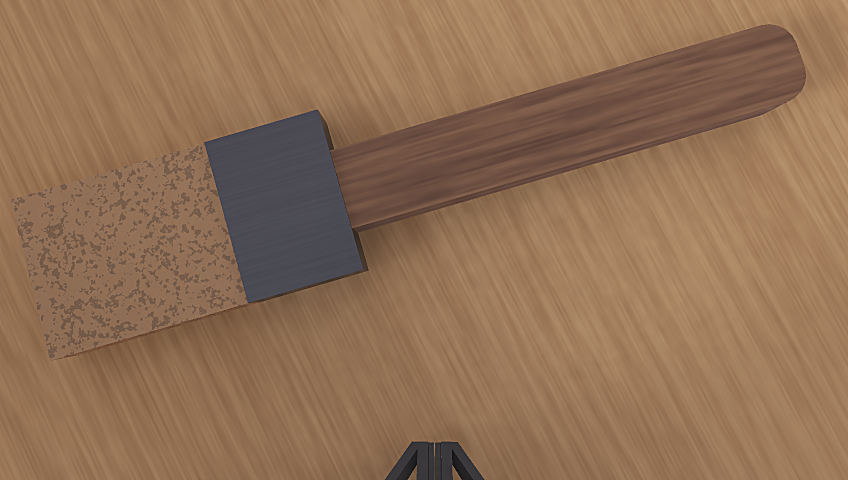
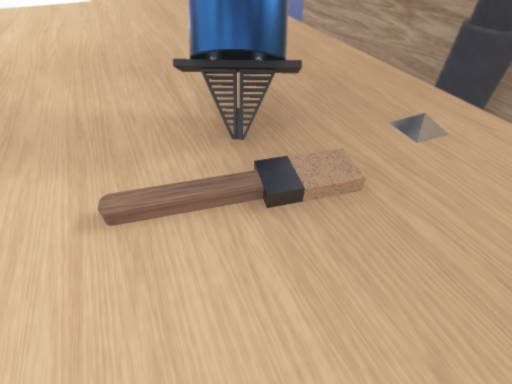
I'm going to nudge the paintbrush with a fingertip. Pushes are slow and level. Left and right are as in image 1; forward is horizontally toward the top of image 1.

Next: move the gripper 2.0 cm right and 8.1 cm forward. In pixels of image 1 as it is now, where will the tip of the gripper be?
[521, 92]

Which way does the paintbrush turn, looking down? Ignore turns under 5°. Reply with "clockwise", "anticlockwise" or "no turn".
anticlockwise
